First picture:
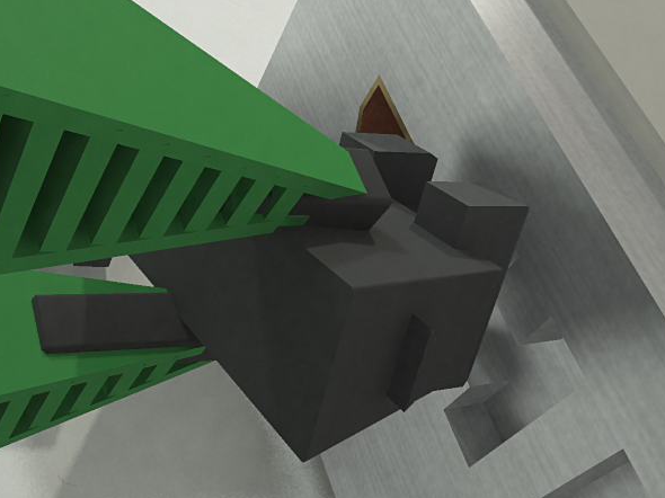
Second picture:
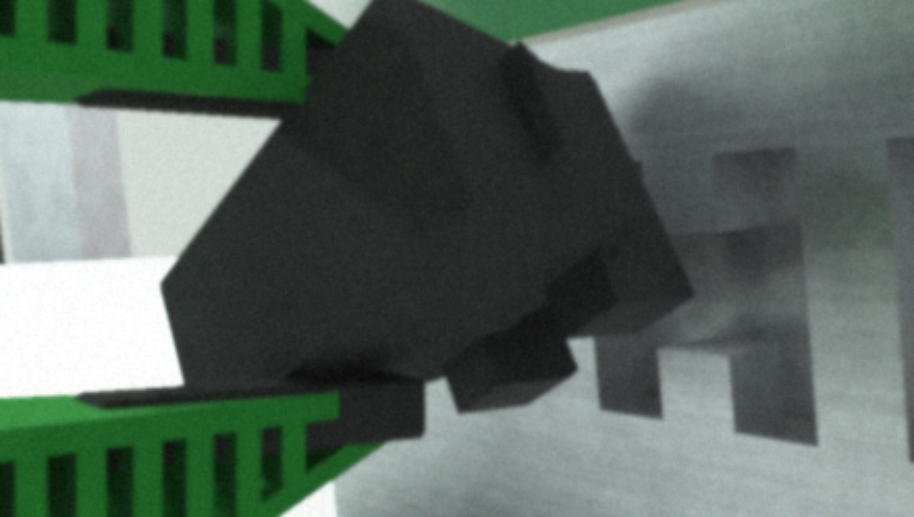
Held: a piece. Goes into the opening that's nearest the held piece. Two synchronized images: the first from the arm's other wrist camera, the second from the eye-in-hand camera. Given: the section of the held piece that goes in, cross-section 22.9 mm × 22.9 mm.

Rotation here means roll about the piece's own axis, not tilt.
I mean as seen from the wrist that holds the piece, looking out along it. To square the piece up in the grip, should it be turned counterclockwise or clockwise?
clockwise
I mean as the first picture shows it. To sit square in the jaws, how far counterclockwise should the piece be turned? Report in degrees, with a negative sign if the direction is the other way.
-29
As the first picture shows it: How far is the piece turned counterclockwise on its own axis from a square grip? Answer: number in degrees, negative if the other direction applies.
29
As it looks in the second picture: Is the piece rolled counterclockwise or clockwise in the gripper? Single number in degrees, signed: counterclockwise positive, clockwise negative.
29
